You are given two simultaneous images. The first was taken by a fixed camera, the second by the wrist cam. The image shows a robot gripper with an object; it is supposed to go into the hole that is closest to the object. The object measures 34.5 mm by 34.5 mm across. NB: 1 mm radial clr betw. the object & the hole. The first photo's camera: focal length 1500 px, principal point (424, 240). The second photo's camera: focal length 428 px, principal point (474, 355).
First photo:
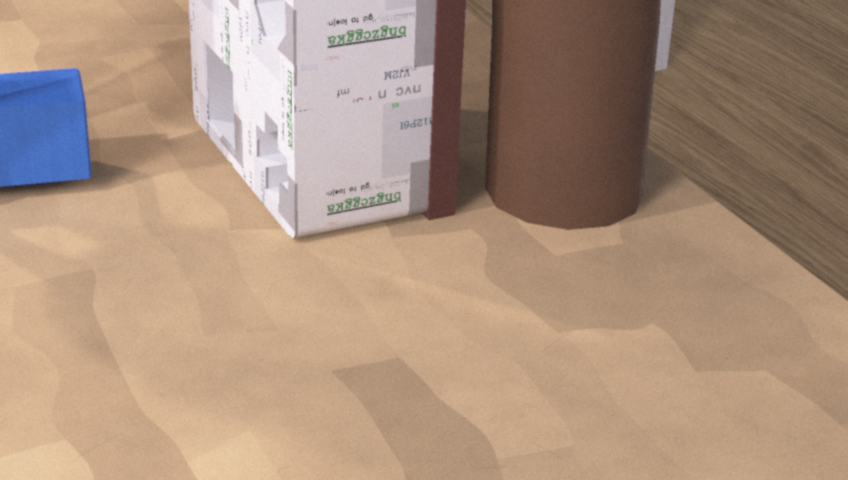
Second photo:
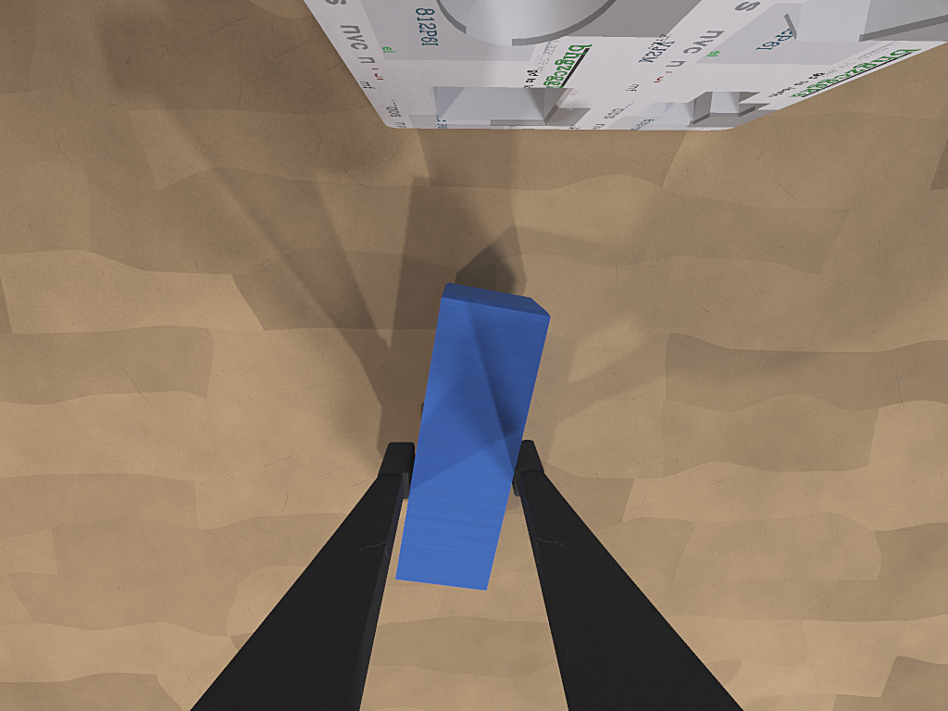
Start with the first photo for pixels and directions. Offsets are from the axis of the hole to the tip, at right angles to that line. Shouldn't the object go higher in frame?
Yes
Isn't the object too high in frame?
No
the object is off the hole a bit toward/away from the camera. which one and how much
away, 0.8 mm
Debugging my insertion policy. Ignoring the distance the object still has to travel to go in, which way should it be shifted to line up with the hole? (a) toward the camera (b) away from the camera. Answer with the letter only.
a
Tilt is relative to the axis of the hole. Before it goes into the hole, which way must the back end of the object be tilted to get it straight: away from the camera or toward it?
The back end must be tilted 10° toward the camera.
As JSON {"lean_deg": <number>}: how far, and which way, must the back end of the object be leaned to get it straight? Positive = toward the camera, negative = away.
{"lean_deg": 10}
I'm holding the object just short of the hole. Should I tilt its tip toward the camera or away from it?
Away from the camera.
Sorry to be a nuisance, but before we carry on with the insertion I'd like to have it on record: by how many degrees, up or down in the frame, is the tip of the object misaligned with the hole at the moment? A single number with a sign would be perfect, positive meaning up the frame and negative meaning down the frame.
-4°
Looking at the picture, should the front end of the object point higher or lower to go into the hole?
higher
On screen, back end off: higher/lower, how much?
Higher, 4°
